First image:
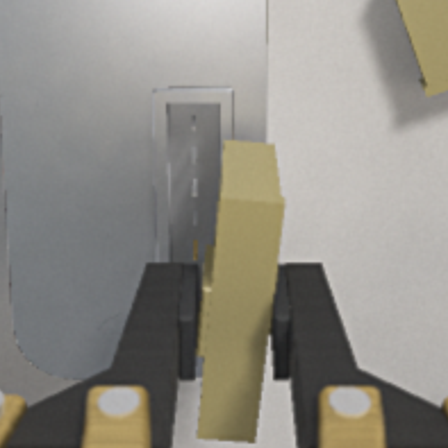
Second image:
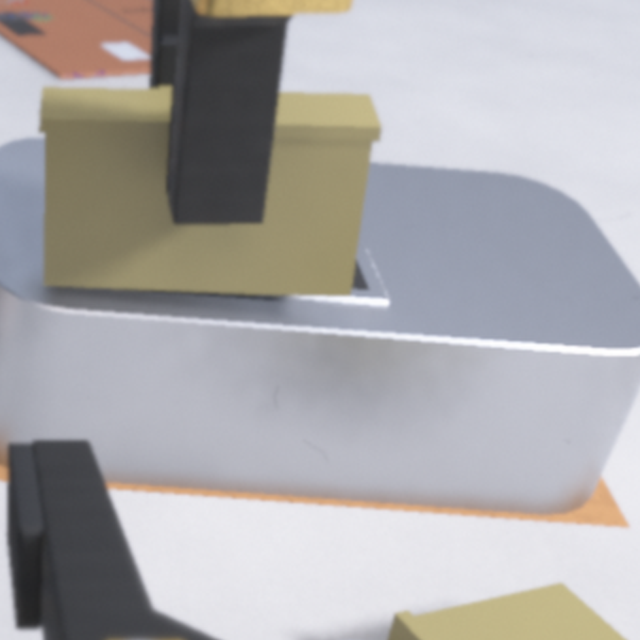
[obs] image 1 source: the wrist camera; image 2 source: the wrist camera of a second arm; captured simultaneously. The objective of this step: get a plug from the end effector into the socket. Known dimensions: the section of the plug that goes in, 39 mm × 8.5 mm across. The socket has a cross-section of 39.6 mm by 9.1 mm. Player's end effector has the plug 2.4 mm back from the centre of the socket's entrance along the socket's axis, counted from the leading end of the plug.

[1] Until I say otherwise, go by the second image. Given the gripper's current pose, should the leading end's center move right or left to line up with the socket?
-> right
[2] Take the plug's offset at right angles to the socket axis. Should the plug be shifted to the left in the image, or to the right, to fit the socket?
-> It should be shifted to the right.
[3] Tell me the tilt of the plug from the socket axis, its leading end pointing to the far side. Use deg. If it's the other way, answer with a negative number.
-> 0
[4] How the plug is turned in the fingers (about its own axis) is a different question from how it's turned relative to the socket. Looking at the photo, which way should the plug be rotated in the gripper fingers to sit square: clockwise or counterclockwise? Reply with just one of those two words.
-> counterclockwise
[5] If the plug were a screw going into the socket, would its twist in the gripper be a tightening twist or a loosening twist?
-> It would be a tightening twist of 5 degrees.
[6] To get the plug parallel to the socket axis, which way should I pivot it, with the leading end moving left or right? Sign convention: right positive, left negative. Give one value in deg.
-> -7
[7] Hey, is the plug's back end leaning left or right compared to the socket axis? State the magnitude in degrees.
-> 7 degrees left
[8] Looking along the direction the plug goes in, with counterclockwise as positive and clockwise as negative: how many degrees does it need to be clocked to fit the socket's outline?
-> 5°
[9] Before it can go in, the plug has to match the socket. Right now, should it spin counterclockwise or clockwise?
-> counterclockwise
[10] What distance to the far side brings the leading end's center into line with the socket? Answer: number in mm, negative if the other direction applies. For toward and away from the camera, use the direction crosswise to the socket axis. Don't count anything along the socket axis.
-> 8.6
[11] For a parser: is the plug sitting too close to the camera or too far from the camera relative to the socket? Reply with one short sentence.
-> It is too close to the camera.
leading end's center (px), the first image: (238, 245)
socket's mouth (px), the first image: (194, 213)
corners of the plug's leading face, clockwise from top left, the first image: (223, 138), (274, 143), (251, 343), (204, 340)
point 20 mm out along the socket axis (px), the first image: (193, 258)
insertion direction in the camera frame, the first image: [-0.04, -0.21, 0.98]
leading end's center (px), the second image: (192, 274)
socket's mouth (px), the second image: (219, 260)
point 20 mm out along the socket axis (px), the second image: (247, 133)
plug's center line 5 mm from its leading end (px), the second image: (195, 242)
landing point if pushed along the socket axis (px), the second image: (189, 289)
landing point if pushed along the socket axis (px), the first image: (237, 240)
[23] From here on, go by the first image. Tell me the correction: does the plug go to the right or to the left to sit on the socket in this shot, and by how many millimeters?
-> To the left, 7.3 millimeters
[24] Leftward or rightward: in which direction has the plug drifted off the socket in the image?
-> Rightward
